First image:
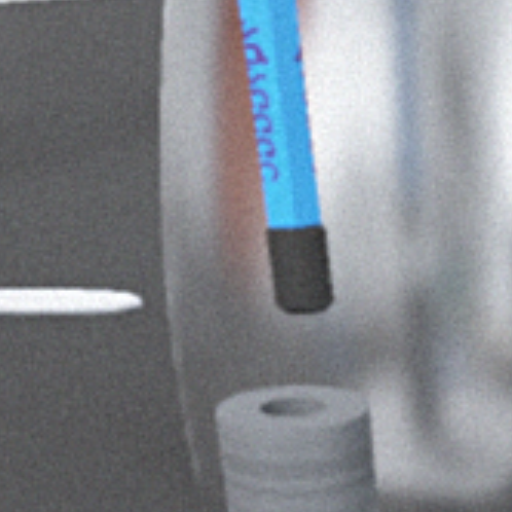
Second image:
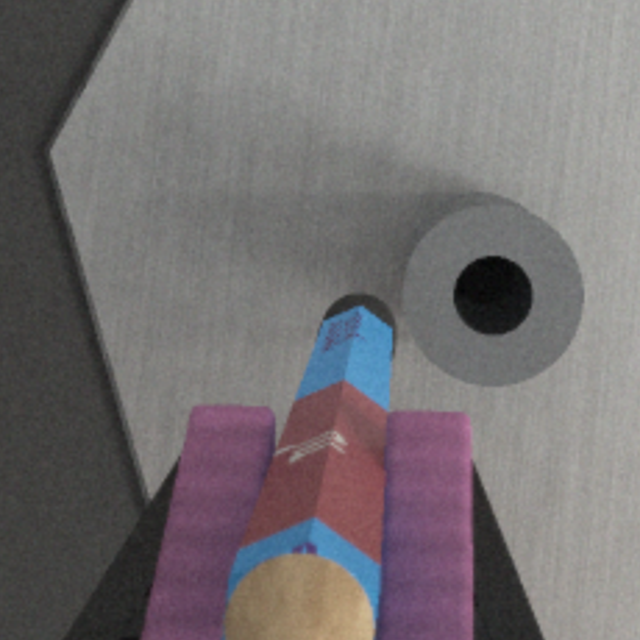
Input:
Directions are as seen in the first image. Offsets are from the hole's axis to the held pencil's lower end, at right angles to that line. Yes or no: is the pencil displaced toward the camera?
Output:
No
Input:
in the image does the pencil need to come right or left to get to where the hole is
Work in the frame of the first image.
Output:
left
